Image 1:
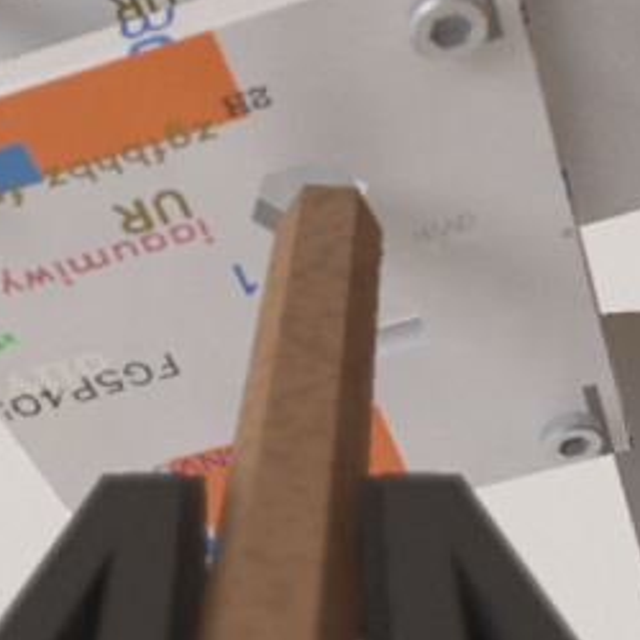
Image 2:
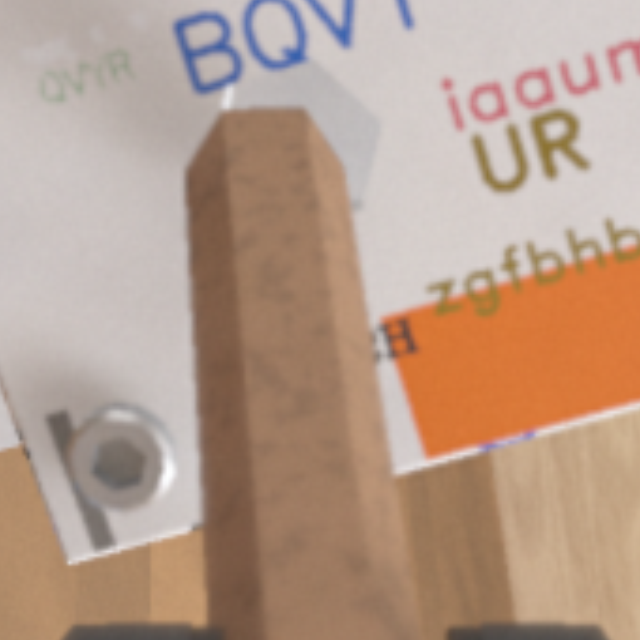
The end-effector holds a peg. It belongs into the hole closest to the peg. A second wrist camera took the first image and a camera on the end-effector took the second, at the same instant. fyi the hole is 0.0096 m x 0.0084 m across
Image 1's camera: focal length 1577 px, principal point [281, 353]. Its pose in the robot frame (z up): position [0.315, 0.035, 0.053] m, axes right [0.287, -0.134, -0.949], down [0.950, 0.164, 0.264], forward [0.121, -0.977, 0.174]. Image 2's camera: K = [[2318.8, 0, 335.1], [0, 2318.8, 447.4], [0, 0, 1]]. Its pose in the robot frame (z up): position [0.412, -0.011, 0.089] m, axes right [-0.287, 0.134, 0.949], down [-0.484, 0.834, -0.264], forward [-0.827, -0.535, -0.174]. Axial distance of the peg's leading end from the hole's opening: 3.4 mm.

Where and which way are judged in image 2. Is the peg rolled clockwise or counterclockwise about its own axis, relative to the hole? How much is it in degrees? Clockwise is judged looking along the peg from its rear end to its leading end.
18 deg clockwise

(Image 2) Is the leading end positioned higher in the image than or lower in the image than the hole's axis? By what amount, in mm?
0.4 mm lower

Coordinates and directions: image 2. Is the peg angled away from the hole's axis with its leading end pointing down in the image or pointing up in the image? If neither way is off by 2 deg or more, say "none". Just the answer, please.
Up

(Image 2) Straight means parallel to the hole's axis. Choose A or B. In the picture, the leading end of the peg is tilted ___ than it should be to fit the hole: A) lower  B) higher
B

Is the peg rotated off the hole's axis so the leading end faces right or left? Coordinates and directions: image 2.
Left

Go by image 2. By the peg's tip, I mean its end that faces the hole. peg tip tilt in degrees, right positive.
-9
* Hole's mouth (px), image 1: [308, 202]
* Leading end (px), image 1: [329, 227]
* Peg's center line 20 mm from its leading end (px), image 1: [313, 354]
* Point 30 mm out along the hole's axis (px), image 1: [352, 508]
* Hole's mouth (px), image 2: [295, 148]
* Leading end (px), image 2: [264, 169]
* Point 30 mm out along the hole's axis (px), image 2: [220, 293]
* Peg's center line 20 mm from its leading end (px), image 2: [288, 397]
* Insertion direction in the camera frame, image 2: [0.08, -0.32, 0.94]
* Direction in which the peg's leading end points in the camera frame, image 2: [-0.08, -0.61, 0.79]
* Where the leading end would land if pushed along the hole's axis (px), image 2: [271, 156]
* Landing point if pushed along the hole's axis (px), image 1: [324, 197]
